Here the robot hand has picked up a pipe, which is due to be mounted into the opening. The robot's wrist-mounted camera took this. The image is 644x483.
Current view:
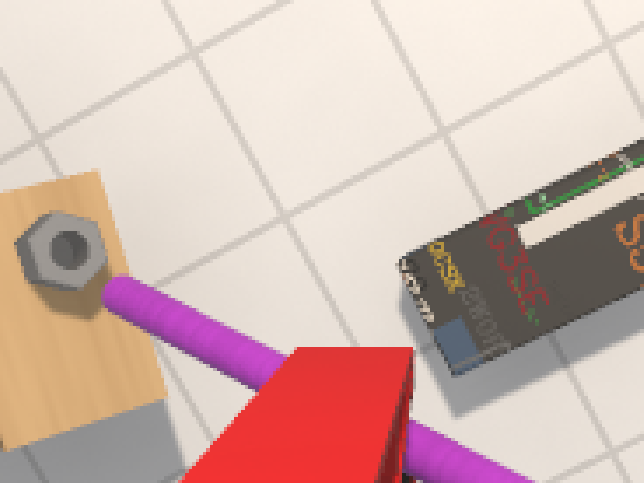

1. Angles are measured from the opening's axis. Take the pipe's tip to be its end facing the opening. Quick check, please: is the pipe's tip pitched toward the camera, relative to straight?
Yes
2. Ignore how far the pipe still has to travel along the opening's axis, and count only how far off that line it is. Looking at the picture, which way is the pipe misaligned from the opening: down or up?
Down
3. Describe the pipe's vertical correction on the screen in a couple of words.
Move it up
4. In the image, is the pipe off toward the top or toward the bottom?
Bottom
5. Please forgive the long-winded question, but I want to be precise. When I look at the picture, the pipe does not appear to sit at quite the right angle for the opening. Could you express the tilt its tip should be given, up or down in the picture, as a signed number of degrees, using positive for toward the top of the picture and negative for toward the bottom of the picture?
-21°
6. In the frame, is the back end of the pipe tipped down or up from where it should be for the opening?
down
